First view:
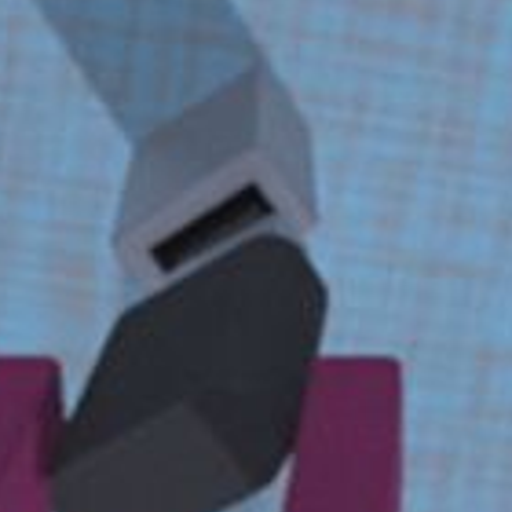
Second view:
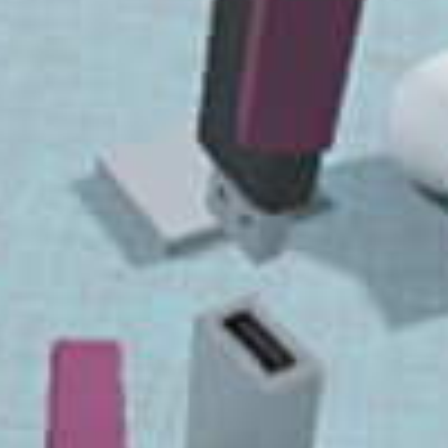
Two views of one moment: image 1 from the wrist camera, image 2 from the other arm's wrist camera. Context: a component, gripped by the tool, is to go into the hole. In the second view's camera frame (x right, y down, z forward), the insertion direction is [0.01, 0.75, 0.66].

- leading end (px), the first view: (238, 262)
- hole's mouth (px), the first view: (214, 234)
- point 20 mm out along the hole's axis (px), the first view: (208, 306)
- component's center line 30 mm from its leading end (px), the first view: (187, 415)
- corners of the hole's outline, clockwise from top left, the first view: (145, 249), (254, 178), (283, 219), (175, 289)
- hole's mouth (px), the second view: (258, 341)
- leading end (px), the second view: (243, 231)
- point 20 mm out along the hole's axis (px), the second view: (269, 231)
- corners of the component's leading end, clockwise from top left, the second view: (204, 208), (232, 196), (284, 256), (255, 268)
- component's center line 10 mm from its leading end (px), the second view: (252, 177)
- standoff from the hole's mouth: 18 mm
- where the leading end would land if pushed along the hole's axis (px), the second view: (235, 327)
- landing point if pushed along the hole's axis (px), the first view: (241, 203)
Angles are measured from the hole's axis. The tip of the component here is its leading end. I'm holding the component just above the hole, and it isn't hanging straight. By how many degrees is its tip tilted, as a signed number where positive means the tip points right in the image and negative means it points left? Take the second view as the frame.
-3°
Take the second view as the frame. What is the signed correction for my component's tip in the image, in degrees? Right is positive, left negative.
3°
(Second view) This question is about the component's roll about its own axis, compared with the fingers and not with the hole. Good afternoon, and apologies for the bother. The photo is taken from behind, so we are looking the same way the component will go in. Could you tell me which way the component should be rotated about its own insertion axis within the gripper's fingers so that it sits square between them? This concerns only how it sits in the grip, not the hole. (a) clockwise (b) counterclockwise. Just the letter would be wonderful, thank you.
a
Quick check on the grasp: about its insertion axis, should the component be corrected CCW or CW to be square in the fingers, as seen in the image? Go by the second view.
CW
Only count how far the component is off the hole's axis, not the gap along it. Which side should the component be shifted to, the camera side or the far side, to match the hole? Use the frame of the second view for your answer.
The camera side, 2 mm.
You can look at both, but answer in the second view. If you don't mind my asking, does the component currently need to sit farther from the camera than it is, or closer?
closer
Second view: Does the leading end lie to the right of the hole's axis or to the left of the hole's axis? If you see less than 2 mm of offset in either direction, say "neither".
left
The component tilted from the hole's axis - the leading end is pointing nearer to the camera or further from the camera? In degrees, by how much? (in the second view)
further, 6 degrees
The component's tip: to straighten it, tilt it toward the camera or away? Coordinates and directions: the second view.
Toward, by 6°.
